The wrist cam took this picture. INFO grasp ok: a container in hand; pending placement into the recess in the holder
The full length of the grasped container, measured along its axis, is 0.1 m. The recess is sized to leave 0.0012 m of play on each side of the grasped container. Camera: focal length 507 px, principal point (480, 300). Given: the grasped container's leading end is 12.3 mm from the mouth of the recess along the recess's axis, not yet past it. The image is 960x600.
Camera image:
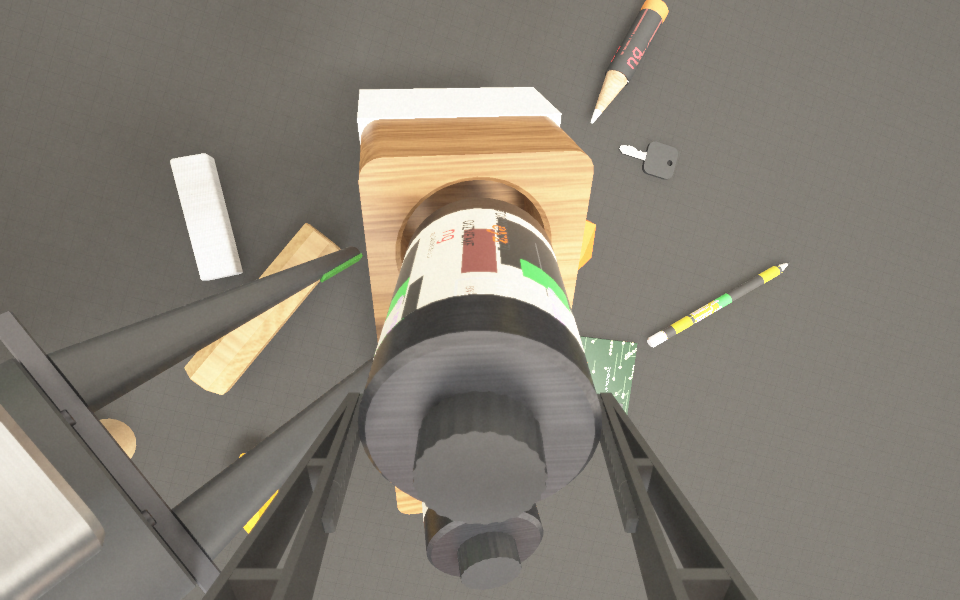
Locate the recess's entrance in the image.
(475, 252)
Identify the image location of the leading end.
(480, 267)
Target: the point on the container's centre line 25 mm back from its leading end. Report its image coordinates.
(480, 301)
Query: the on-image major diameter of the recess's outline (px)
148
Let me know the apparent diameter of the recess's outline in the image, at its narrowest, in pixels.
126
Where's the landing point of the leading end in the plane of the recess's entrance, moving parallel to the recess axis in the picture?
(474, 251)
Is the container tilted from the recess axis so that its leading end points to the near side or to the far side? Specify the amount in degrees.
8° to the far side
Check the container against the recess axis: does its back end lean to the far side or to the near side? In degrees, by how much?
8° to the near side
